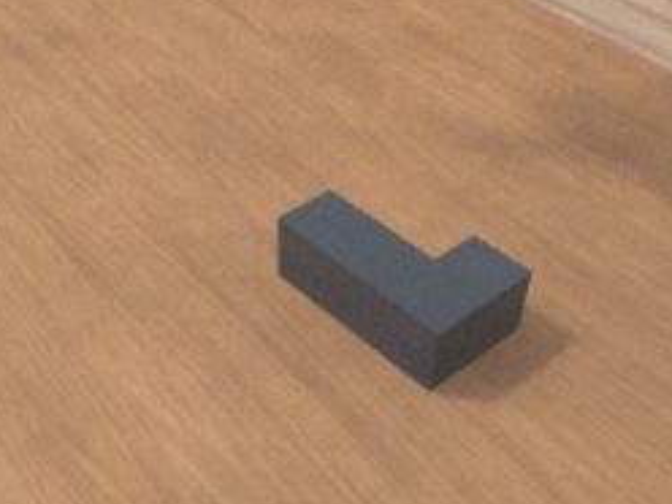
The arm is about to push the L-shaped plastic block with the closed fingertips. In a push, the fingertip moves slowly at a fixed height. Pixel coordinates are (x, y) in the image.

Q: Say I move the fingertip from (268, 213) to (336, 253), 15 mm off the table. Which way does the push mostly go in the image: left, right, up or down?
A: right

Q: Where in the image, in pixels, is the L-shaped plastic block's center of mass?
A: (398, 287)

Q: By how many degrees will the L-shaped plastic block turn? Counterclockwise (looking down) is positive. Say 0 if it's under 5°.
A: 0
